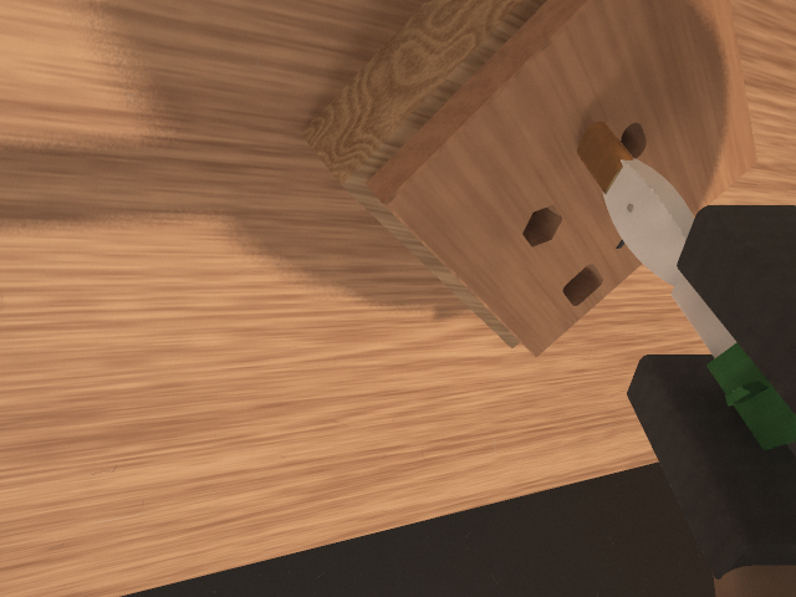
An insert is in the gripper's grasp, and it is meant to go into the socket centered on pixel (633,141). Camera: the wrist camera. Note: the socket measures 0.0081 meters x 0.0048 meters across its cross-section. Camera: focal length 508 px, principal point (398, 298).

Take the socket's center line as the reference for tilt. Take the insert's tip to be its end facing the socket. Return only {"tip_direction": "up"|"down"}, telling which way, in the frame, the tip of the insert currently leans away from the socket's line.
{"tip_direction": "up"}
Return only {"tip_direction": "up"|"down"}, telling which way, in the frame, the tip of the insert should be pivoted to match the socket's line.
{"tip_direction": "down"}
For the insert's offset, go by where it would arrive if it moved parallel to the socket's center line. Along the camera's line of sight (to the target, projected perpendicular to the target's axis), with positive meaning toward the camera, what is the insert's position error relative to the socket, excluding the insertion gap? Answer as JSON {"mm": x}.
{"mm": 13.0}
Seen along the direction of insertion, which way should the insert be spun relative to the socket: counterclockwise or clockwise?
It should be spun counterclockwise.
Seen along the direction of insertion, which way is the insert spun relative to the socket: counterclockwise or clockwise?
It's spun clockwise.
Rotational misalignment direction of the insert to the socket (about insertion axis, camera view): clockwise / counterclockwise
clockwise
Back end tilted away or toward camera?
away
